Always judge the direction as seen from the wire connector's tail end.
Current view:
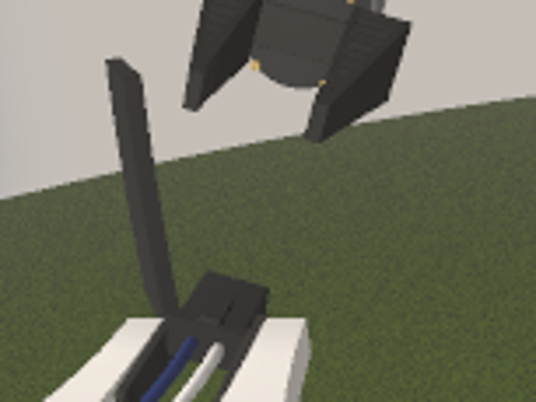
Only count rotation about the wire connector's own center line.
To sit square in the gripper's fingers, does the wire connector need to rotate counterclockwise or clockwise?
Counterclockwise
